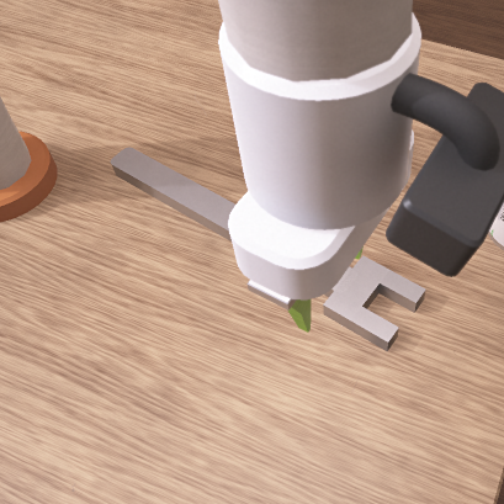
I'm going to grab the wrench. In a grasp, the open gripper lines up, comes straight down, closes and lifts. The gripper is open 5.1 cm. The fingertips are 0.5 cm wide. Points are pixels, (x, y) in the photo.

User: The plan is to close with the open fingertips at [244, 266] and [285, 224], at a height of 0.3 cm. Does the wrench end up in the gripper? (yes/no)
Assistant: yes
